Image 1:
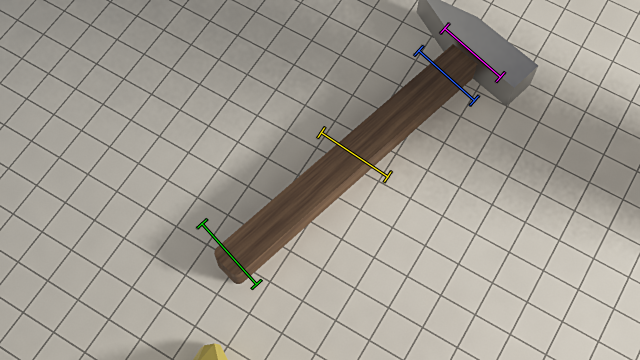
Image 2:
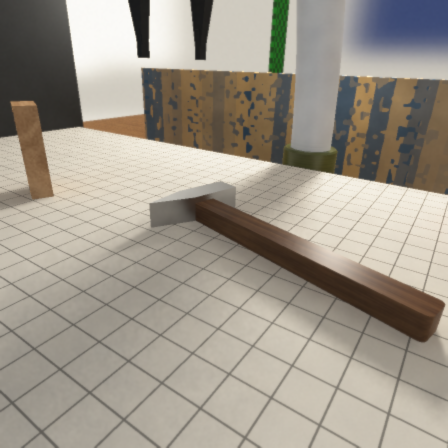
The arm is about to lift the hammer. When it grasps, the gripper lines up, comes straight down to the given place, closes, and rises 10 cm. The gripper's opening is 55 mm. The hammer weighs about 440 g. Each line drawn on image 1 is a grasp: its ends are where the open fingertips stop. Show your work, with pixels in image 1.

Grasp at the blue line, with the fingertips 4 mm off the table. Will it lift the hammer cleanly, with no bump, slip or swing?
Open fingertips: [418, 50] and [474, 100]
Way in: clear.
The fingers overlap it by 15 mm from their tips.
Width at the pads: 22 mm
Once gripped, the pads press on it head-on.
Weight: about 440 g
Center of mass: [463, 64], 11 mm horizontally from the middle of where it's gripped
The pads can hold that.
Answer: Yes
